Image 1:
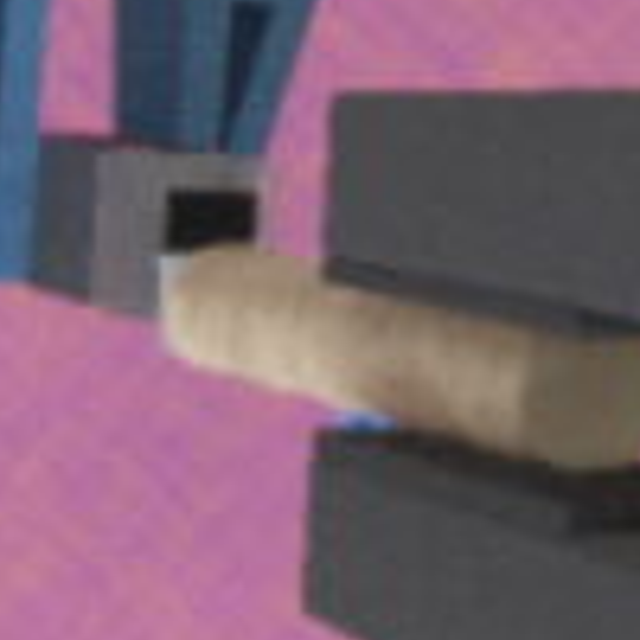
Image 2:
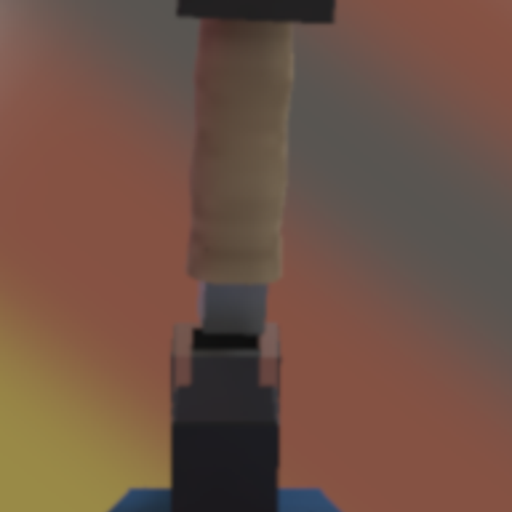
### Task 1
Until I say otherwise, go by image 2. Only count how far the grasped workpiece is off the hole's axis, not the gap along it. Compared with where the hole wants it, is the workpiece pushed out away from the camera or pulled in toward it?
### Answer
Pushed out
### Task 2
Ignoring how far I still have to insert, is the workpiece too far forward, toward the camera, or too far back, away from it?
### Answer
It's too far back.
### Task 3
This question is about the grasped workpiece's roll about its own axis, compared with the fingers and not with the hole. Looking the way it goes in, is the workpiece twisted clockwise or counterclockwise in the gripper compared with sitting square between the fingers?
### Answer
It's twisted counterclockwise in the gripper.
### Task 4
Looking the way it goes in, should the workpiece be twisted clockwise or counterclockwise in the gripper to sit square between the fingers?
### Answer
It should be twisted clockwise in the gripper.
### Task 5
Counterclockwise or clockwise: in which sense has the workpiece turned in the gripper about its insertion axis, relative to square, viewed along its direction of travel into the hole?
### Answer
Counterclockwise
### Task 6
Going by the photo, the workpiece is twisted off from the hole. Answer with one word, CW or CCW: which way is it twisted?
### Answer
CCW
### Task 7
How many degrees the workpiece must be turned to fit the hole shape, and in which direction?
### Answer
6° clockwise
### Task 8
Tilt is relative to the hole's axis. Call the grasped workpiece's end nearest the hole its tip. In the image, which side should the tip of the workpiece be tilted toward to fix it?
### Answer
Right
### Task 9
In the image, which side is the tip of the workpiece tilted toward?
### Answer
Left
